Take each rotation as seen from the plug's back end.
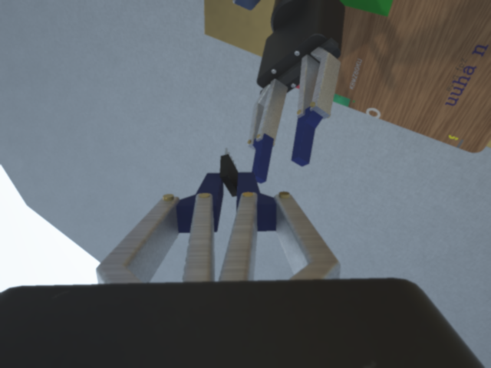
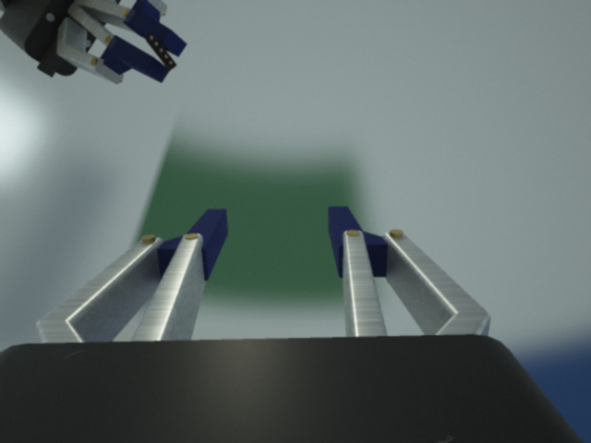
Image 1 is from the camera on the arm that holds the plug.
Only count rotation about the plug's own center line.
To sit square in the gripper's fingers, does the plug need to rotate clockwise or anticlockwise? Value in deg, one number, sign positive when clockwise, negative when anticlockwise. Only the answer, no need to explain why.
18
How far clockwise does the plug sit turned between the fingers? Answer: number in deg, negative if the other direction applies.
-18
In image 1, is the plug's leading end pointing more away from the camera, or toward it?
Away
